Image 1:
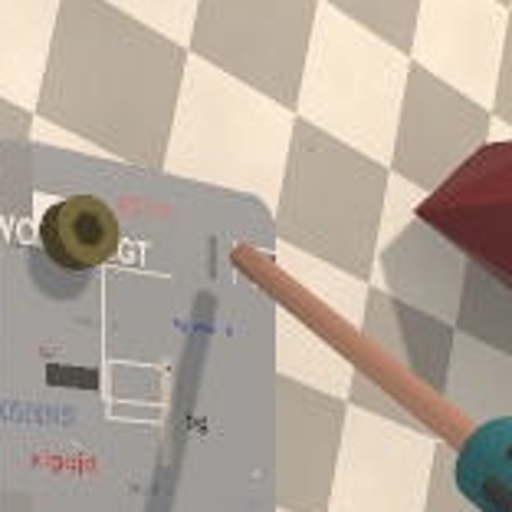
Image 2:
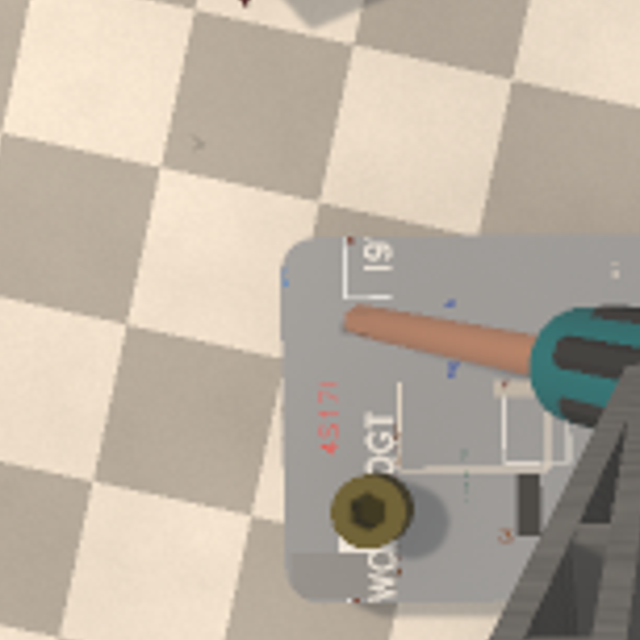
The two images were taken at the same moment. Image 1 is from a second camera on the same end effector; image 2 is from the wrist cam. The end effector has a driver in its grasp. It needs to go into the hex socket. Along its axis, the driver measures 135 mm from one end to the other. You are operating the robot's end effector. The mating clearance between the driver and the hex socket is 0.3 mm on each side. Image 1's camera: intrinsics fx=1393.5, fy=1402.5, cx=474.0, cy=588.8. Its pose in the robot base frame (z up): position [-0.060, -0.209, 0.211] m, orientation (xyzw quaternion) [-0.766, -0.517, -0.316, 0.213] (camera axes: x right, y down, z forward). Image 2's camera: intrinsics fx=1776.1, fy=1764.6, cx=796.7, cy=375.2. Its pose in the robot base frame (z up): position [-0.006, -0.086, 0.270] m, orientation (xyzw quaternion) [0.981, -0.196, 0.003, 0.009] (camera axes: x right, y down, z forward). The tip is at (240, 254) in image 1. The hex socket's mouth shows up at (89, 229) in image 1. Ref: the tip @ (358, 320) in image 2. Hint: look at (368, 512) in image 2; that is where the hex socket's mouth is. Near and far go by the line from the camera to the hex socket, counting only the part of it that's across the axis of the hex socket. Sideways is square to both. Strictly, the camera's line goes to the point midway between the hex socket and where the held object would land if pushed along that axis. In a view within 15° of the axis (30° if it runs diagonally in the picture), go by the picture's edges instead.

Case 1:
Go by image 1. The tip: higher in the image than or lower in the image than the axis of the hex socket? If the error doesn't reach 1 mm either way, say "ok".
Lower

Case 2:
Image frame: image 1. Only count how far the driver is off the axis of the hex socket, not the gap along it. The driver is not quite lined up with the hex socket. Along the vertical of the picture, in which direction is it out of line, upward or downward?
Downward
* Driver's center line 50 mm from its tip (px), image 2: (488, 346)
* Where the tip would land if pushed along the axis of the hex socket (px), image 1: (236, 255)

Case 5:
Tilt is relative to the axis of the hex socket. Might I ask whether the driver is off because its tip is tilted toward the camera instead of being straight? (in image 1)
No

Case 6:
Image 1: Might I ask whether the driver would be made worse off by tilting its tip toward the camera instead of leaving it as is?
No

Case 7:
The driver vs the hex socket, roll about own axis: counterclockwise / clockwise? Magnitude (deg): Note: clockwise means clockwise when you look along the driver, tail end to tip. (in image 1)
Hard to tell from this view: somewhere between 12 deg clockwise and 18 deg counterclockwise. I'd look again from closer, or from another side.
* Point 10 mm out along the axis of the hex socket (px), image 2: (351, 519)
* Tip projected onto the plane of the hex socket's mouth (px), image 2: (360, 320)

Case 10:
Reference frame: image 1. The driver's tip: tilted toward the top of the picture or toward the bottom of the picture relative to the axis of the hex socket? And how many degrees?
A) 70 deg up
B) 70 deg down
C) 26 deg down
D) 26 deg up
D

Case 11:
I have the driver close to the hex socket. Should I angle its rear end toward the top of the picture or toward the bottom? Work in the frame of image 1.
Top
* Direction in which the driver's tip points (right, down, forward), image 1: [-0.55, -0.51, 0.66]
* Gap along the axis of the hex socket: 1.1 mm
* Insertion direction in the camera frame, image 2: [-0.01, -0.02, 1.00]
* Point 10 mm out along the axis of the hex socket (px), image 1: (123, 217)

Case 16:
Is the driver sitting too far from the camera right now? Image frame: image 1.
Yes

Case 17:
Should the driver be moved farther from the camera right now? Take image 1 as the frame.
No
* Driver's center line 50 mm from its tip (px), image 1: (390, 375)

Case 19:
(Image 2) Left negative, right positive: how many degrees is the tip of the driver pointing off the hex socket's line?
-31°

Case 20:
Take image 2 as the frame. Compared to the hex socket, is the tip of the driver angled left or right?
Left.

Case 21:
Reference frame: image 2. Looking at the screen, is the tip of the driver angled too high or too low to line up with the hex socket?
Too high

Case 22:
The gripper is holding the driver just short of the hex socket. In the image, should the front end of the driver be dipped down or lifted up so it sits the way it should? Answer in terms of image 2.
down
